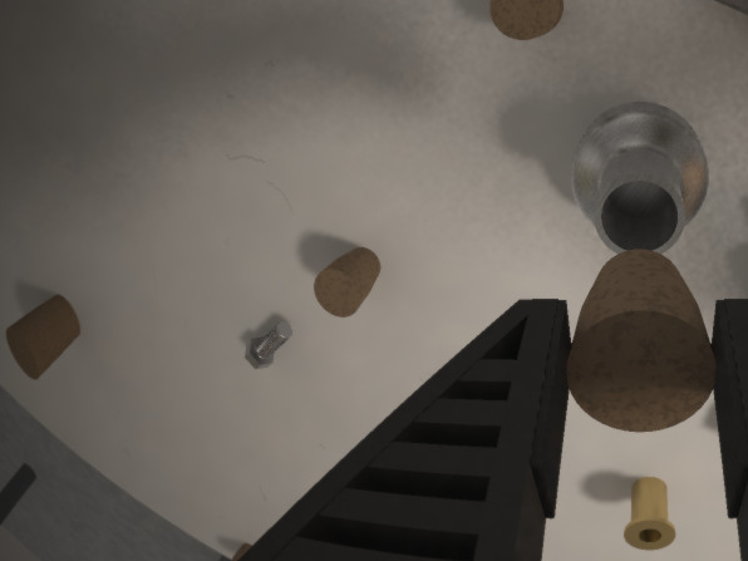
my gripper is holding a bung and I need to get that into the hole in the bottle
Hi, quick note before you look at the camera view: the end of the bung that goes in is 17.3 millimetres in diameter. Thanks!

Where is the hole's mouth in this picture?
[639, 217]
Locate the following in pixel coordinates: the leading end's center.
[639, 289]
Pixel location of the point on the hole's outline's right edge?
[677, 217]
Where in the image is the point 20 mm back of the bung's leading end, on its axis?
[641, 362]
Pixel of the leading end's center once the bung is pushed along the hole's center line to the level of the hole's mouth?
[639, 201]
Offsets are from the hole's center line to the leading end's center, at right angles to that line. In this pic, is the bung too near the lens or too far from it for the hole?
Too near
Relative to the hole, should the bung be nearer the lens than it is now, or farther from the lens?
Farther
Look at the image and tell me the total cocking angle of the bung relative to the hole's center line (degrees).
1.0°
